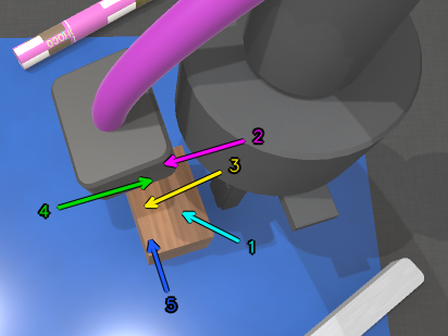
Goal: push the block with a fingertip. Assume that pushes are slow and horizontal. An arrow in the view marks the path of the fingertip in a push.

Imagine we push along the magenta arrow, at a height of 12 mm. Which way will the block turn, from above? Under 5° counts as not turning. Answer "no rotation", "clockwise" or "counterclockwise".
counterclockwise
